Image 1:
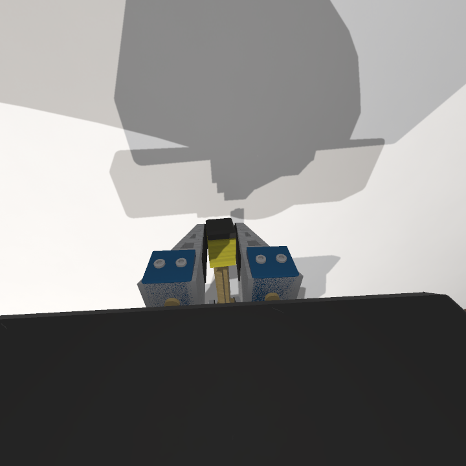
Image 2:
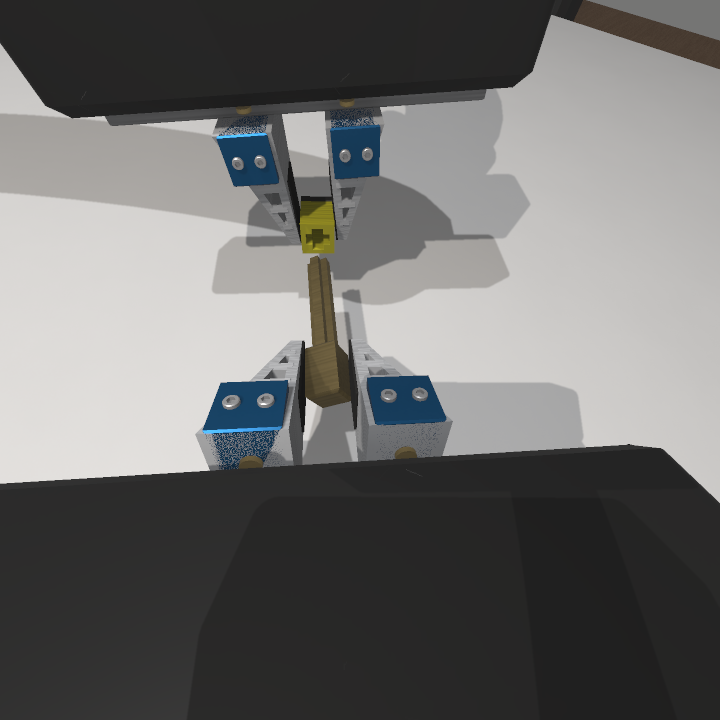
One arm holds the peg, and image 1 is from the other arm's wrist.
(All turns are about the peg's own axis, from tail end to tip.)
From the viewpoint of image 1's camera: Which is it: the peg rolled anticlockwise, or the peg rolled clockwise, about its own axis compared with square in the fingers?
Clockwise

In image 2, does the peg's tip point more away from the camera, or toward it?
Away

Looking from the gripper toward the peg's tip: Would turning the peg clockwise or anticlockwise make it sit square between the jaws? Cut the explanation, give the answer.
Clockwise

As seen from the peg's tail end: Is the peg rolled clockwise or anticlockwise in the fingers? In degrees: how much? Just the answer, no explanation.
24° anticlockwise

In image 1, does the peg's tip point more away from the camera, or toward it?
Toward

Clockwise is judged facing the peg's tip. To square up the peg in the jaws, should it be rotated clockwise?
No
